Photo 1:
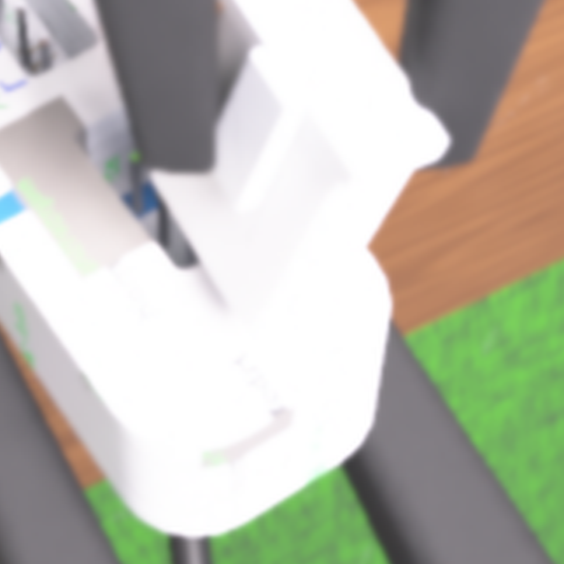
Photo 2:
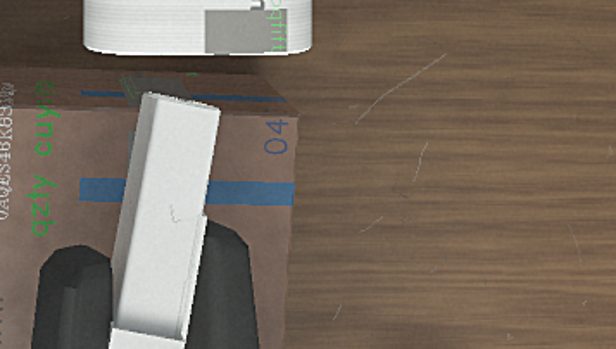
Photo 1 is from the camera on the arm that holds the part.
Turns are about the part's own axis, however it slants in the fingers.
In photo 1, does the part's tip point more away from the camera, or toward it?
Away

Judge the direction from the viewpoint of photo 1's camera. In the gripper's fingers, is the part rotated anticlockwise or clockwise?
Anticlockwise

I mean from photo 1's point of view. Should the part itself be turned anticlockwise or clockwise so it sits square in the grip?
Clockwise

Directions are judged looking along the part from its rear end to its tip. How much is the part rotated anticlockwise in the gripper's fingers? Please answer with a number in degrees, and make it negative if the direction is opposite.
29

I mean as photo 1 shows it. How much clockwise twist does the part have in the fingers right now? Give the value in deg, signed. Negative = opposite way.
-29
